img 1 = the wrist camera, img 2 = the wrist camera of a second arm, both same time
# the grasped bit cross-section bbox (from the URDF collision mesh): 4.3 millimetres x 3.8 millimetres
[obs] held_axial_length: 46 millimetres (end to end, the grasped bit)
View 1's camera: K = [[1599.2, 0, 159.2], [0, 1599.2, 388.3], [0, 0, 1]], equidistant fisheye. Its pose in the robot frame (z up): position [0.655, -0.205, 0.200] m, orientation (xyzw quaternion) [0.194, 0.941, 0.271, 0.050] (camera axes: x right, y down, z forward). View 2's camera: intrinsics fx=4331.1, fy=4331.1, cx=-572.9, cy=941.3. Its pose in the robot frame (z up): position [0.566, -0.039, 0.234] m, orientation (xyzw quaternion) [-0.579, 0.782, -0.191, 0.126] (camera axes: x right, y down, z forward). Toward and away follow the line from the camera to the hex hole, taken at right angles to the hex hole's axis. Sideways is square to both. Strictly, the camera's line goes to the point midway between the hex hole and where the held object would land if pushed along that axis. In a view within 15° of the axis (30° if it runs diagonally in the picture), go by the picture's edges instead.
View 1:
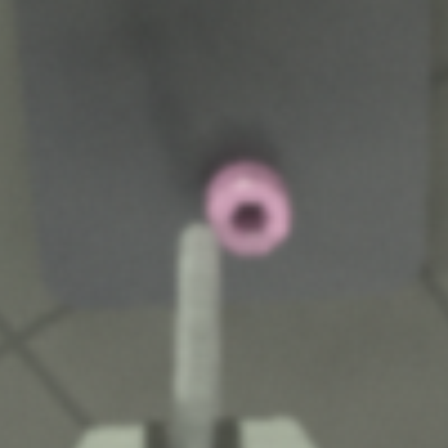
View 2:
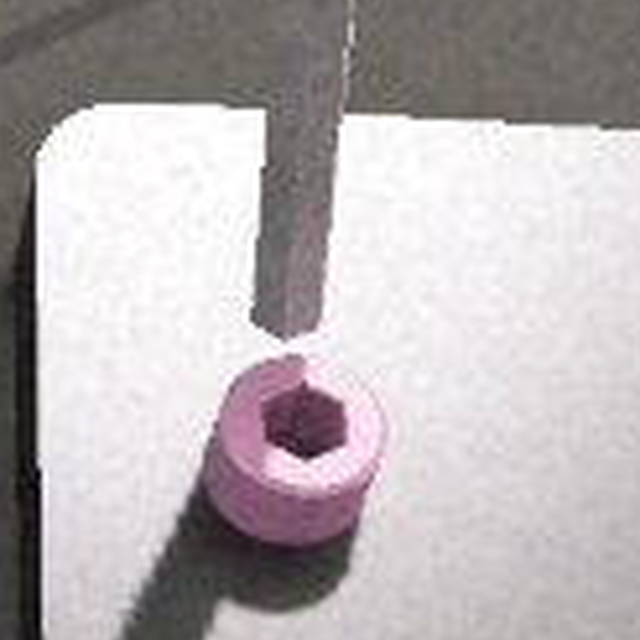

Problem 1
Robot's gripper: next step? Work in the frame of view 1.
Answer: Swing the grasped bit's tail end 3 degrees right and 8 degrees toward the camera, pivoting on its leading end. Twist it 10 degrees counterclockwise, as seen from its tail end. Shift the grasped bit 6 mm right and 1 mm toward the camera. Then slide it straight in.
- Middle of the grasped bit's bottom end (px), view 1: (200, 237)
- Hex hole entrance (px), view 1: (250, 219)
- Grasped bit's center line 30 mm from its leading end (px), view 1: (196, 413)
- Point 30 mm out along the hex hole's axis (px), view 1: (268, 355)
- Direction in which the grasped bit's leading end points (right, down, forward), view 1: [0.03, -0.65, 0.76]
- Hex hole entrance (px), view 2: (304, 421)
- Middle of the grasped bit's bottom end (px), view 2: (287, 313)
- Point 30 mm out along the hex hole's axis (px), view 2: (432, 76)
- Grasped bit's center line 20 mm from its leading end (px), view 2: (308, 69)
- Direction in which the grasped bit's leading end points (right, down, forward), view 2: [0.12, 0.49, 0.86]
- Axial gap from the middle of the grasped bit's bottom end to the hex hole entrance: 2 mm
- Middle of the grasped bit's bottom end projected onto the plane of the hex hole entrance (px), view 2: (280, 332)
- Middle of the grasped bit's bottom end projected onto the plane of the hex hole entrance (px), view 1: (199, 230)
